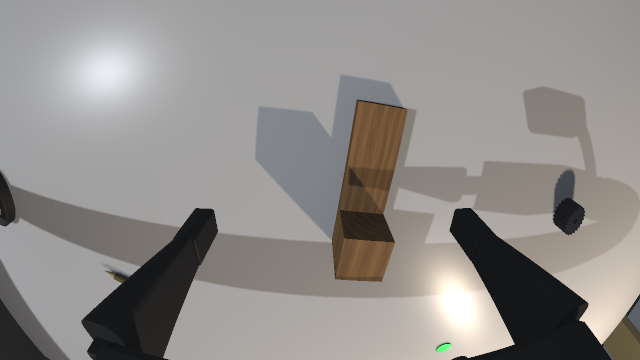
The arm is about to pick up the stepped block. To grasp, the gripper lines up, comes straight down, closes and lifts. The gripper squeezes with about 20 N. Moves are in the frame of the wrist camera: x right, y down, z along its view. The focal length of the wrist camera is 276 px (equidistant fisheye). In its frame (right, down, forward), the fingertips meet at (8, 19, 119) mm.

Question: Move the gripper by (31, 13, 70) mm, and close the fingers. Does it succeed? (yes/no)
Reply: yes

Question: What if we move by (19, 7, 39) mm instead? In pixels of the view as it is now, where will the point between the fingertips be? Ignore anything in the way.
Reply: (366, 224)

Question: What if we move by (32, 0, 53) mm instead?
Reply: (383, 209)

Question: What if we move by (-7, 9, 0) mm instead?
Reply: (321, 243)

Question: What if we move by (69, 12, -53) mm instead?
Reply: (549, 272)

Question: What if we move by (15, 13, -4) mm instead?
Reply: (373, 253)

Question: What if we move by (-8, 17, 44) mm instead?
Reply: (319, 240)

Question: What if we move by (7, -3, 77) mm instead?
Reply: (340, 202)
